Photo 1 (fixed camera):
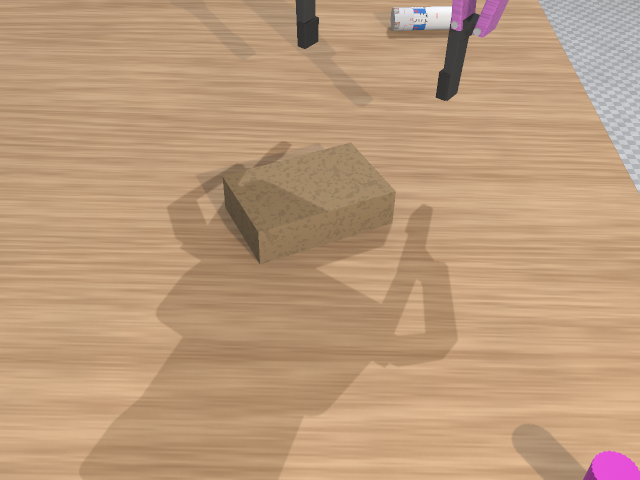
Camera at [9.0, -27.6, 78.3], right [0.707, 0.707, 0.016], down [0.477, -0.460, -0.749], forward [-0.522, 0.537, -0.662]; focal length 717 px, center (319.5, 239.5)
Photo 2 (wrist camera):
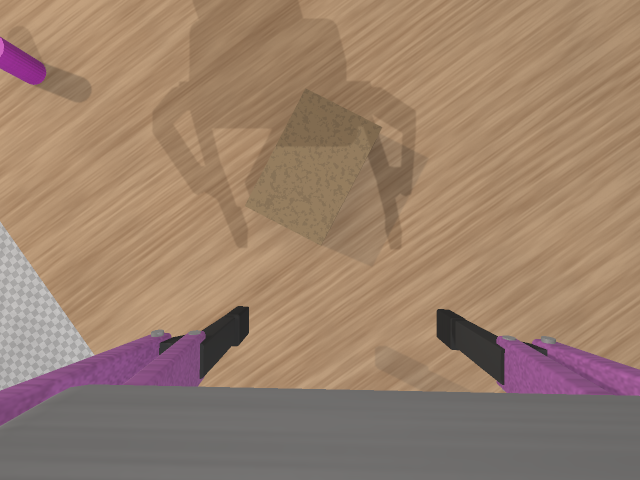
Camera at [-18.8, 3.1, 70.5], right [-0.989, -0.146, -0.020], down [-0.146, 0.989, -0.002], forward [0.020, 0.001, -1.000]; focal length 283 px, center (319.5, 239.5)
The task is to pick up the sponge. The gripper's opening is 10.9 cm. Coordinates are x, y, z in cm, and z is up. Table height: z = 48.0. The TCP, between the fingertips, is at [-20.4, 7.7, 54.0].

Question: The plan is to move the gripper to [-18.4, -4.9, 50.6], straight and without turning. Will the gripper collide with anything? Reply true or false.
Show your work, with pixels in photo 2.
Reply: Path of the gripper's tip: [342, 321] to [336, 128]
Height above the table: 6.0 cm to 2.6 cm
Nothing is in the way.
Answer: false
